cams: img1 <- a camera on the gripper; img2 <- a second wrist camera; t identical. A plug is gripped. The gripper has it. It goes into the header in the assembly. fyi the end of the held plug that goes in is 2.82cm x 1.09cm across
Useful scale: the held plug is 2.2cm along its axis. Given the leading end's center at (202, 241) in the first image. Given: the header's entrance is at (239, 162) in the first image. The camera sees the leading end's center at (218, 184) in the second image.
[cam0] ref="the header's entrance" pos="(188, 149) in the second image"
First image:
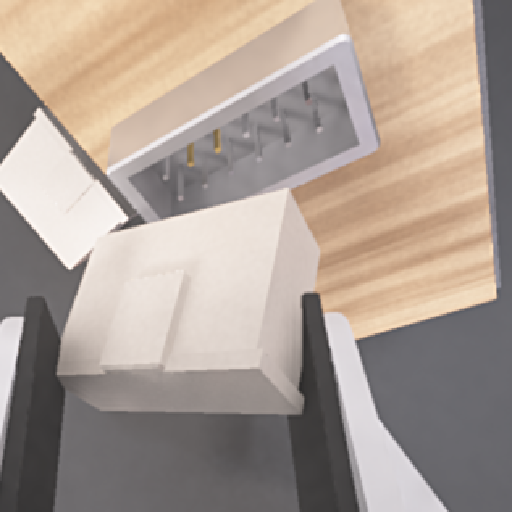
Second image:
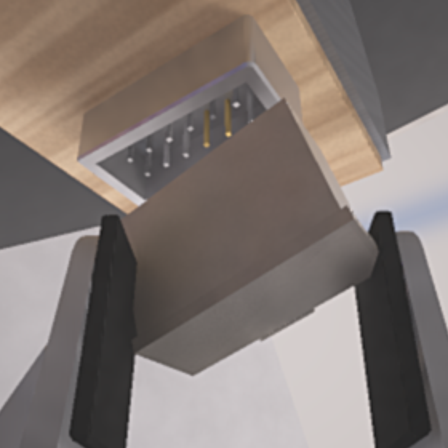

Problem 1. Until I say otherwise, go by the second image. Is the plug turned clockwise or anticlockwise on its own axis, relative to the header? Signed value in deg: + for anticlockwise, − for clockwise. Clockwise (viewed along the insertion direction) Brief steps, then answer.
Across its leading end, its midline runs from (145, 236) to (302, 123)
Matched to the header, that would run from (144, 236) to (303, 124)
So it's rolled about 0°
Answer: 0

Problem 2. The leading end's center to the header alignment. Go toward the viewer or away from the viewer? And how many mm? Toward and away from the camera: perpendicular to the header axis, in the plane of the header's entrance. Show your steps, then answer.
The second image: leading end at (218, 184), header at (188, 149)
The first image: leading end at (202, 241), header at (239, 162)
Let g be the gap along the axis, d the offset away from the second image's camera, and s the offset to the right in the second image
s ≈ 4.6 mm
In the second image it looks 4.4 mm out along the axis: 0.74 g + 0.68 d - 0.03 s = 4.4
In the first image it looks 8.8 mm out along the axis: 0.6 g - 0.77 d - 0.22 s = 8.8
Solving: g = 10.4 mm, d = -4.6 mm
Answer: 4.6 mm away

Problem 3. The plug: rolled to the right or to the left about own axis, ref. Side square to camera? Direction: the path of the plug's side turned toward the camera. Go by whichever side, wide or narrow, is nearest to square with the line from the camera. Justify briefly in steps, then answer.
Across its leading end, its midline runs from (145, 236) to (302, 123)
Square to the camera, that would run from (124, 216) to (313, 152)
So it's rolled about 22° to the left
Answer: Left

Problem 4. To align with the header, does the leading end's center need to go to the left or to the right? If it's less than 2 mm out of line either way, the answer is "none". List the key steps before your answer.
Leading end at (218, 184), header at (188, 149)
Gap along the axis ≈ 10.4 mm
Pushed straight in, it lands at (218, 128)
Its miss has a component of 29.8 px to the right
Scale that way ≈ 6.52 px/mm
Offset = 29.8 / 6.52 = 4.6 mm
Answer: Left

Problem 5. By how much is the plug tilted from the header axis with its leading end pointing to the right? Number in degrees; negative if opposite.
-12

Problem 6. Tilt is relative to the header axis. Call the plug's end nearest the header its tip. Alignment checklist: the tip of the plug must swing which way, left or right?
right

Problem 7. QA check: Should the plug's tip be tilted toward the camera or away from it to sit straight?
The tip should be tilted 9° toward the camera.

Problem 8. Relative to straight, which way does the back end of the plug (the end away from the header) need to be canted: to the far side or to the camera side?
Far side

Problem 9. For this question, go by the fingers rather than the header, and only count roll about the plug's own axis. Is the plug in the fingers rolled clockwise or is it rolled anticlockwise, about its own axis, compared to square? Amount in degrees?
33° anticlockwise
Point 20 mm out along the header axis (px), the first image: (249, 275)
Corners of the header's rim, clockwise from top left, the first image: (126, 178), (334, 64), (359, 144), (171, 232)
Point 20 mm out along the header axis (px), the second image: (185, 259)
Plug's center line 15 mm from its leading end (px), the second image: (245, 264)
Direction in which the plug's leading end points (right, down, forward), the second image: [-0.26, -0.81, 0.53]
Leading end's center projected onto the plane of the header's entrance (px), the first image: (200, 188)

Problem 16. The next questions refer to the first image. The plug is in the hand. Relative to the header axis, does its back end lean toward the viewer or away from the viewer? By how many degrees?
7° away
